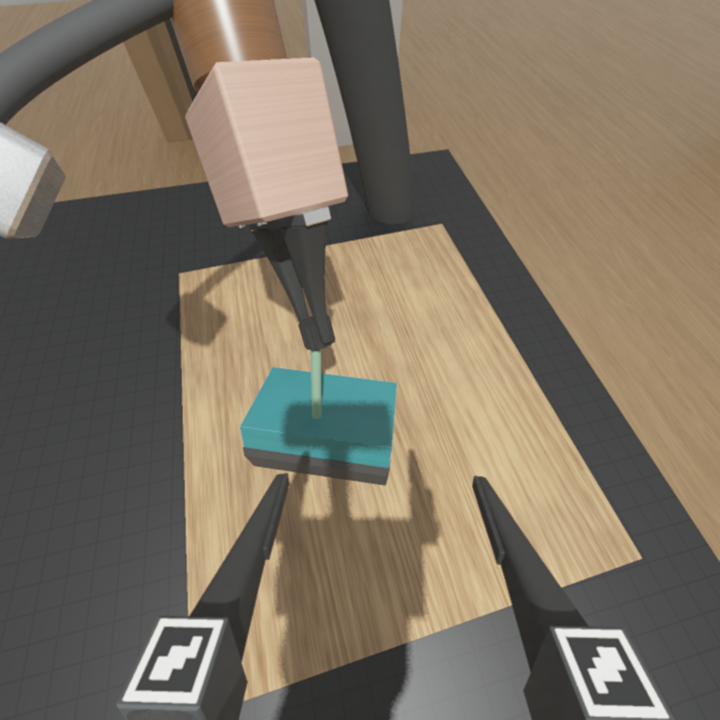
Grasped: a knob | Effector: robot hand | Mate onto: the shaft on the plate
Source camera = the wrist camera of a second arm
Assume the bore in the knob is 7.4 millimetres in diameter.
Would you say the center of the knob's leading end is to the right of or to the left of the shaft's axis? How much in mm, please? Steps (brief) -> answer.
Leading end at (320, 343), shaft at (315, 348)
Gap along the axis ≈ 3.5 mm
Pushed straight on, it lands at (320, 347)
Its miss has a component of 4.8 px to the right
Scale that way ≈ 1.47 px/mm
Offset = 4.8 / 1.47 = 3.3 mm
Final answer: Right, 3.3 mm
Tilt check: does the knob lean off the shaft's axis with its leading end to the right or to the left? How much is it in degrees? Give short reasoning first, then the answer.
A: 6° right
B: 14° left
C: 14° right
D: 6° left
Leading end at (320, 343)
10 mm back along its center line: (316, 330)
If it were straight, that would be at (320, 330)
The difference has a component of 3.7 px to the left
At about 1.51 px/mm, that's 3.7 / 1.51 = 2.5 mm
Its tail end leans asin(2.5 / 10) = 14° that way, so its leading end points to the right
Final answer: C
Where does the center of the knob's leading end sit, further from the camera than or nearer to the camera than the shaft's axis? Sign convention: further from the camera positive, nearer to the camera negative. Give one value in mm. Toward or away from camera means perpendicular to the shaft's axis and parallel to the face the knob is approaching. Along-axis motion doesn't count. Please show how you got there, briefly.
Leading end at (320, 343), shaft at (315, 348)
Gap along the axis ≈ 3.5 mm
Pushed straight on, it lands at (320, 347)
Its miss has a component of 0.8 px further from the camera
Scale that way ≈ 0.83 px/mm
Offset = 0.8 / 0.83 = 1.0 mm
Final answer: 1.0
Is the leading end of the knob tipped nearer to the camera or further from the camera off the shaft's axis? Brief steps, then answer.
Leading end at (320, 343)
10 mm back along its center line: (316, 330)
If it were straight, that would be at (320, 330)
The difference has a component of 1.6 px further from the camera
At about 0.79 px/mm, that's 1.6 / 0.79 = 2.0 mm
Its tail end leans asin(2.0 / 10) = 12° that way, so its leading end points nearer to the camera
Final answer: Nearer
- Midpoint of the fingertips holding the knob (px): (317, 338)
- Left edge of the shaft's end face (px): (310, 348)
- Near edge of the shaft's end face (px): (315, 351)
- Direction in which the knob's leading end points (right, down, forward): [0.21, 0.88, 0.43]
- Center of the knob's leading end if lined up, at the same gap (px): (315, 344)
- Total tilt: 18°
